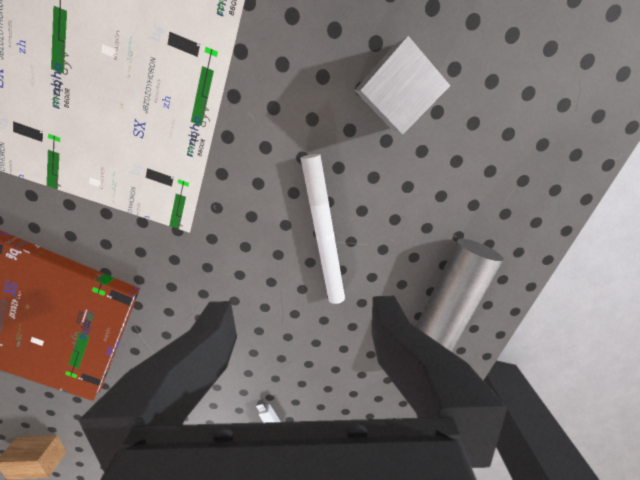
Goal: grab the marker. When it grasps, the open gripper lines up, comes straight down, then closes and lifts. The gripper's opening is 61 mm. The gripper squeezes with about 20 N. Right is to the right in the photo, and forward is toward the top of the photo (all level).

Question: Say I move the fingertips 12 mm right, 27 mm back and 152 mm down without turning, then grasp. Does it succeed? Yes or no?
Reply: Yes
